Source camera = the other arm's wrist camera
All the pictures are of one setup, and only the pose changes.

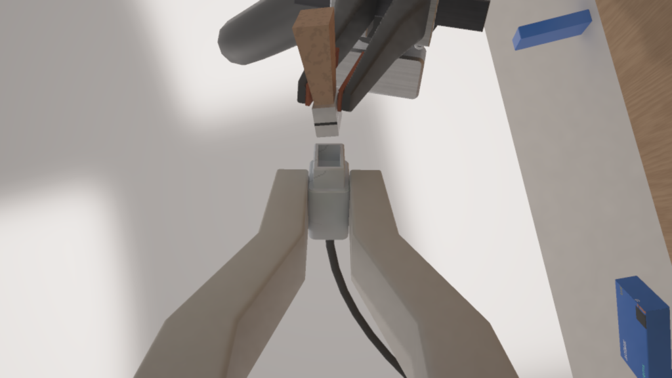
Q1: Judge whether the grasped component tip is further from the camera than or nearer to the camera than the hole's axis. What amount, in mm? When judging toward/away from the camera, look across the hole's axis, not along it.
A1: 1.5 mm nearer
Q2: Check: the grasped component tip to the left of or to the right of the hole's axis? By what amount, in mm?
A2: 0.2 mm right
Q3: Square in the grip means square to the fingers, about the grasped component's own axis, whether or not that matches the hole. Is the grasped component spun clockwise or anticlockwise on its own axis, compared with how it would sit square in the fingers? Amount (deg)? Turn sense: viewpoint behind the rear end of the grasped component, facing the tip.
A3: 9° anticlockwise
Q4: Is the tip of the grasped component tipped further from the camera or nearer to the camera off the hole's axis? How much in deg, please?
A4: 1° further
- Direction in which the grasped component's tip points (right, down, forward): [0.12, 0.80, 0.58]
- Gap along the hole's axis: 9.8 mm

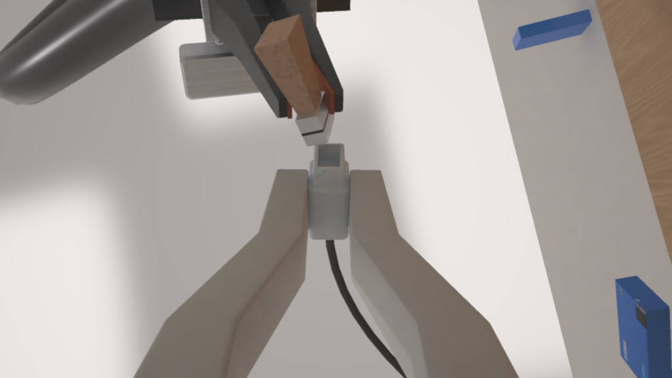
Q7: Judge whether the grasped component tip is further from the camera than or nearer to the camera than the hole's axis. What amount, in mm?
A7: 3.5 mm nearer
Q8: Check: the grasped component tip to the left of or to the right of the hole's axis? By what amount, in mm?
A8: 2.0 mm left
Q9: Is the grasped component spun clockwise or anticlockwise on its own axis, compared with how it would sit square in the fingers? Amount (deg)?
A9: 25° clockwise
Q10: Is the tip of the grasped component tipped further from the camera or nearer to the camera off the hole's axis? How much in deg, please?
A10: 5° further
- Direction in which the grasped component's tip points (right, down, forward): [0.34, 0.73, 0.60]
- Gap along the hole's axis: 9.2 mm

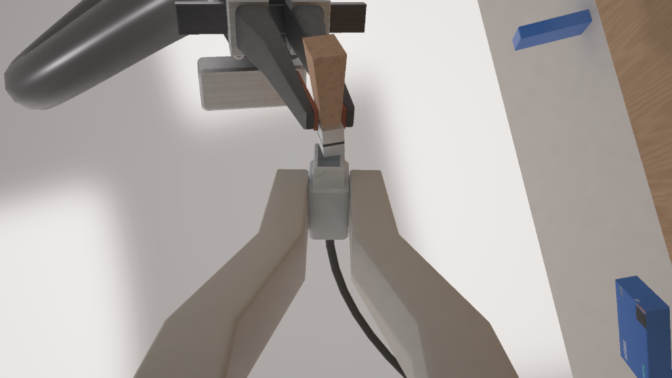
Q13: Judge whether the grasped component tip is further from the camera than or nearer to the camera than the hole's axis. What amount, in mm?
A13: 1.6 mm further
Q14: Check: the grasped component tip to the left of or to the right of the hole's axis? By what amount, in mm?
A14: 0.1 mm right
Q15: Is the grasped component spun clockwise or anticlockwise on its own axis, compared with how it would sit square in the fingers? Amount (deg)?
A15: 0°
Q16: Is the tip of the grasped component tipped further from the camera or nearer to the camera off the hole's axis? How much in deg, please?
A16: 4° further
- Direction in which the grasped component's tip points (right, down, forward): [0.04, 0.78, 0.63]
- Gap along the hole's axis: 2.4 mm

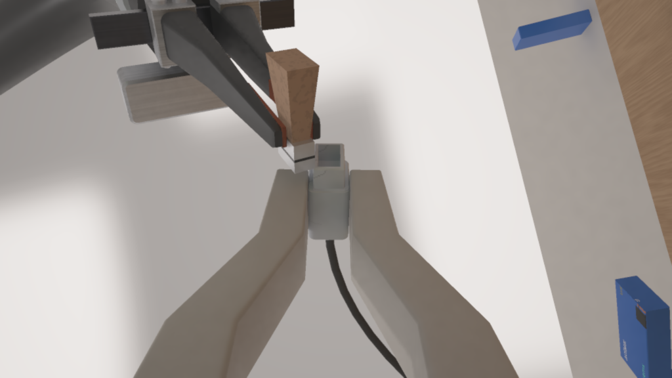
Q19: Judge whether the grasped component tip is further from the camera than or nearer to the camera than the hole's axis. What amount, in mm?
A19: 3.5 mm nearer
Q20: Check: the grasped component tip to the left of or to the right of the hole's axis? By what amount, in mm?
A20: 9.1 mm left
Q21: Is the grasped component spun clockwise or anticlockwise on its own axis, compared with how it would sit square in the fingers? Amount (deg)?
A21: 2° anticlockwise
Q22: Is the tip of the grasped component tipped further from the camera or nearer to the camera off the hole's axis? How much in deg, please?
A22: 0°
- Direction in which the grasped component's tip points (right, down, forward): [-0.01, 0.82, 0.58]
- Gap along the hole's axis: 0.2 mm

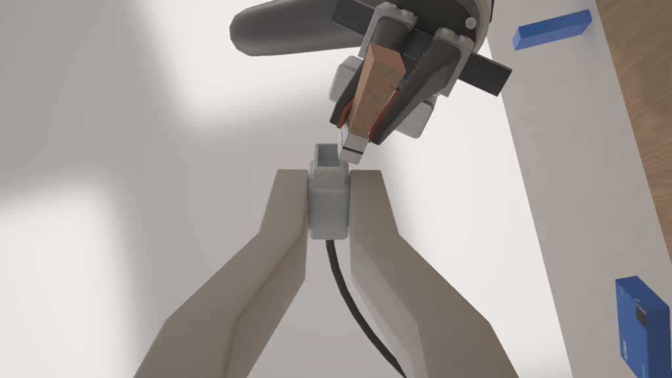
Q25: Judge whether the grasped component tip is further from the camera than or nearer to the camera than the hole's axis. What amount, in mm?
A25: 0.1 mm further
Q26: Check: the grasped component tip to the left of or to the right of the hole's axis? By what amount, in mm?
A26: 5.0 mm right
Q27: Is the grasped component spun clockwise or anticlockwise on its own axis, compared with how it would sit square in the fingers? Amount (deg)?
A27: 19° anticlockwise
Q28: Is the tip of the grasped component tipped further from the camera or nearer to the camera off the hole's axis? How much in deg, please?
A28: 1° nearer
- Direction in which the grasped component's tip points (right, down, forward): [-0.33, 0.78, 0.52]
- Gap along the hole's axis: 1.1 mm

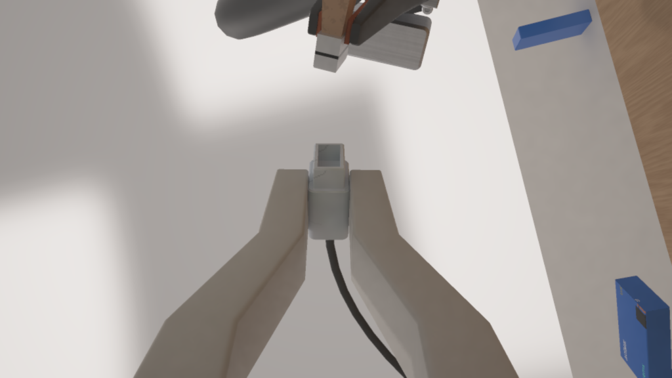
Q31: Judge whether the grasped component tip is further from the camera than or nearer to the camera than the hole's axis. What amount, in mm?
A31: 1.5 mm further
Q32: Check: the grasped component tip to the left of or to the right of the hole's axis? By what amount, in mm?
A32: 0.1 mm right
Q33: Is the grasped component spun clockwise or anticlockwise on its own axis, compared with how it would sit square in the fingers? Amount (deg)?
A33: 0°
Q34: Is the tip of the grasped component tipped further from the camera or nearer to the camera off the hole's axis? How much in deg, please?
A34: 0°
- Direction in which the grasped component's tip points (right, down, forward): [-0.15, 0.81, 0.57]
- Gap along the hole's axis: 26.1 mm

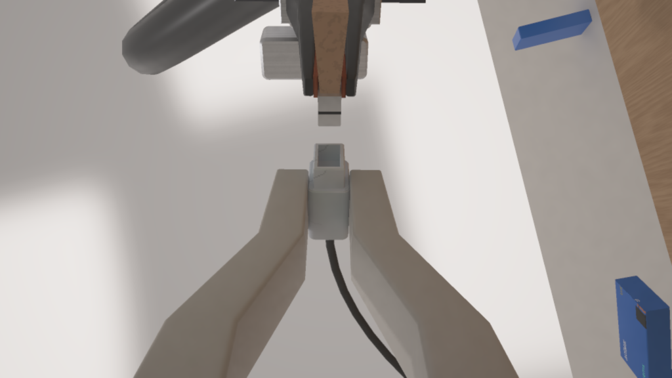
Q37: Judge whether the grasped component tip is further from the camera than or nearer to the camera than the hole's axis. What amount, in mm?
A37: 0.0 mm
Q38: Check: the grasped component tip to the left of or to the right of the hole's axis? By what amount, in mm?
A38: 0.0 mm
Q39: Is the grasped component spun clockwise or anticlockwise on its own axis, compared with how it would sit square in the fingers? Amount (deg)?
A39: 0°
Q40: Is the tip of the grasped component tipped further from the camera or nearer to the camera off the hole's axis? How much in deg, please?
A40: 0°
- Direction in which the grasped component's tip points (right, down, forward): [-0.01, 0.82, 0.57]
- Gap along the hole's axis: 11.9 mm

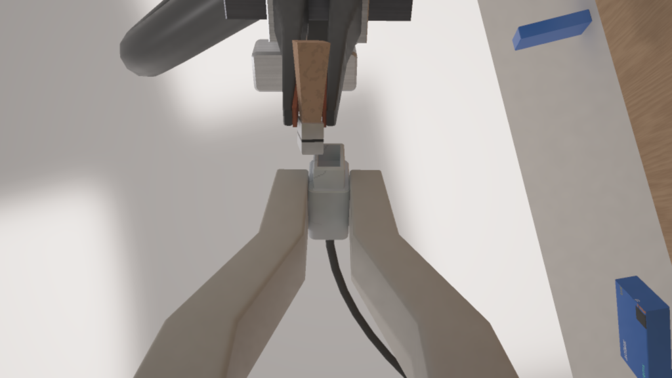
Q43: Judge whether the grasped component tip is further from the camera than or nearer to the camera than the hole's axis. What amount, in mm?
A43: 0.2 mm further
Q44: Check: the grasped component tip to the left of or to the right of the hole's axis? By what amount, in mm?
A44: 5.4 mm left
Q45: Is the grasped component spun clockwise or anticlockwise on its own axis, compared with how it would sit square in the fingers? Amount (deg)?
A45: 9° anticlockwise
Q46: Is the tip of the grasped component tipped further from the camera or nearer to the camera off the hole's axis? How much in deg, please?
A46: 15° nearer
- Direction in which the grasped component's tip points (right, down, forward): [-0.02, 0.94, 0.33]
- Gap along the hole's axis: 1.7 mm
